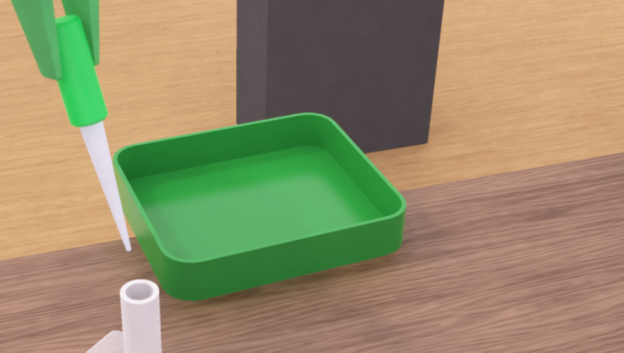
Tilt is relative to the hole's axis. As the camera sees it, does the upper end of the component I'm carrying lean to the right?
No
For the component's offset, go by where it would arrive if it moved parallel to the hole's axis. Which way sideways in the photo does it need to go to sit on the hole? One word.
right
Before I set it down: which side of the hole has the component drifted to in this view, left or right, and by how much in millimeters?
Left, 3.0 millimeters
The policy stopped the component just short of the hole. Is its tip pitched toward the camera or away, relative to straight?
Its tip is pitched toward the camera.
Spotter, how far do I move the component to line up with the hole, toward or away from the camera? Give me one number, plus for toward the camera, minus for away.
-3.1 mm
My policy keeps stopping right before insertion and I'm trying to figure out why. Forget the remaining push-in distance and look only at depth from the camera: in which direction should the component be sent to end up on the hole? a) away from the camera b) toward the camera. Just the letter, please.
a
